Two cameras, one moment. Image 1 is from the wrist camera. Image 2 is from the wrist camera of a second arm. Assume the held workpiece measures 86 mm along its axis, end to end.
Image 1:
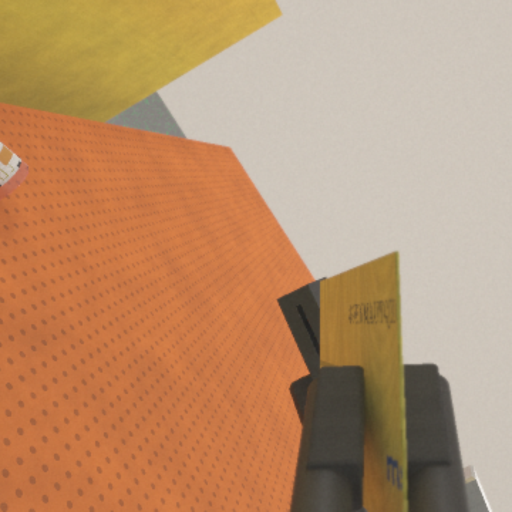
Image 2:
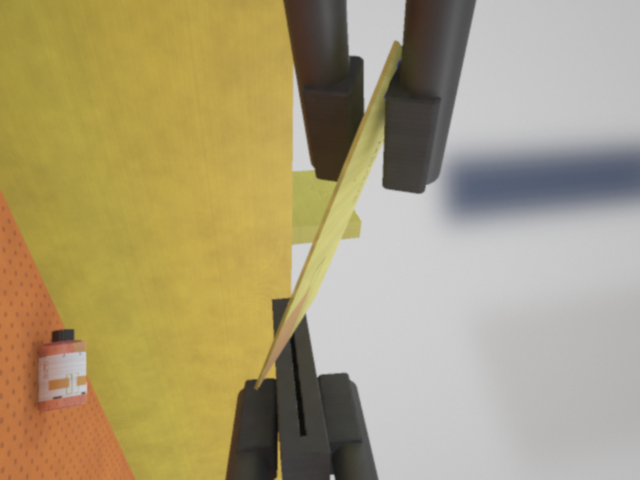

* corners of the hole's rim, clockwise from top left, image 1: [297, 308], [301, 306], [369, 455], [364, 457]

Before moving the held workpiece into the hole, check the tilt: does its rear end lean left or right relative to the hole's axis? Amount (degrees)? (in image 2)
right, 21 degrees
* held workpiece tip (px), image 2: [290, 333]
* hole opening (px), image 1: [332, 380]
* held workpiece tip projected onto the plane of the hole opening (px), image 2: [291, 342]
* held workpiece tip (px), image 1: [320, 364]
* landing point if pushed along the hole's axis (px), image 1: [322, 362]
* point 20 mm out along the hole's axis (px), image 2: [291, 304]
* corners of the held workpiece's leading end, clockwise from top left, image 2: [312, 297], [314, 298], [259, 386], [256, 385]
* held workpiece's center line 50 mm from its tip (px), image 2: [349, 194]
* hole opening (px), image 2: [294, 357]
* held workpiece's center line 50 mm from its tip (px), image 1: [357, 377]

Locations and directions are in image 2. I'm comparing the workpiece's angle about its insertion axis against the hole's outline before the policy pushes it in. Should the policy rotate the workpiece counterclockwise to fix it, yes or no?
Yes.

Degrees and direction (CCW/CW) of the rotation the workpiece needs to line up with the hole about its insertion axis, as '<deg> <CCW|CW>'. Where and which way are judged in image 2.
25 CCW

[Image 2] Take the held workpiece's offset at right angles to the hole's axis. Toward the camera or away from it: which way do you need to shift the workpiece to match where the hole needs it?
Toward

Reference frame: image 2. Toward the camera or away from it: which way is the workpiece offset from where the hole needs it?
Away
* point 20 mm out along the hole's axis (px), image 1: [322, 397]

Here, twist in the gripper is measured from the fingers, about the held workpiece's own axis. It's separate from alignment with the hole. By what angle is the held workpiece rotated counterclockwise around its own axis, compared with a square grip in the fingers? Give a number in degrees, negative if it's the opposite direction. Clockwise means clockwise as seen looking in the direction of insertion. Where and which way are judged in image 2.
1
